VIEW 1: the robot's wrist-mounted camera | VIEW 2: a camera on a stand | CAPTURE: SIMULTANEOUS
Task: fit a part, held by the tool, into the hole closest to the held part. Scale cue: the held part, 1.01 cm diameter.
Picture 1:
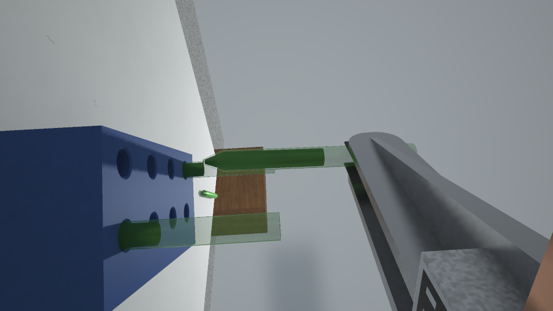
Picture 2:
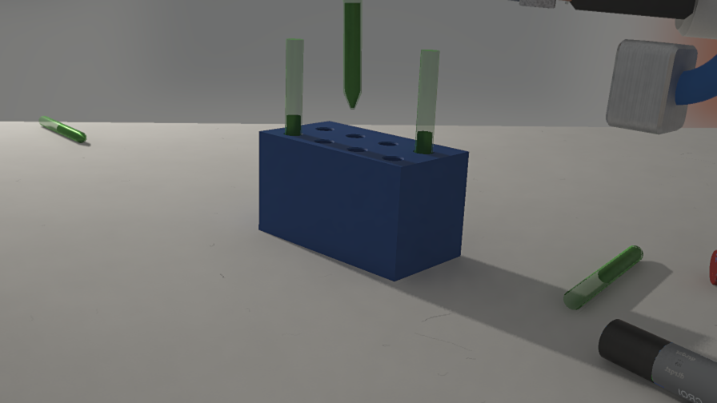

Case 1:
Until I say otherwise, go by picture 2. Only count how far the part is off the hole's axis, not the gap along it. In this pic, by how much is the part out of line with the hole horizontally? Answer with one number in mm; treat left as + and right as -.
+3.4 mm

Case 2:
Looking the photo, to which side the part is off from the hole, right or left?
Left

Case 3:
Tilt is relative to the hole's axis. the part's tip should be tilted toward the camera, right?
no

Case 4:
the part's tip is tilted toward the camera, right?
yes

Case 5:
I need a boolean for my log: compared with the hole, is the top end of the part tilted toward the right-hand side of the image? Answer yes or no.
no

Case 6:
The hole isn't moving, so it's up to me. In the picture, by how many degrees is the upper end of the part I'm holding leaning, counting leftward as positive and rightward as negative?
2°

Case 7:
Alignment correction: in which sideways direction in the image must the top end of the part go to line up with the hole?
Right

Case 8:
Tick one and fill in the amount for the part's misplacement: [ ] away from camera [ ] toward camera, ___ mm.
Away from camera, 1.7 mm

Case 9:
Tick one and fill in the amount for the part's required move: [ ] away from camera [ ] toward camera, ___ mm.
Toward camera, 1.7 mm

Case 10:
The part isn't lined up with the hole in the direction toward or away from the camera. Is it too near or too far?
Too far
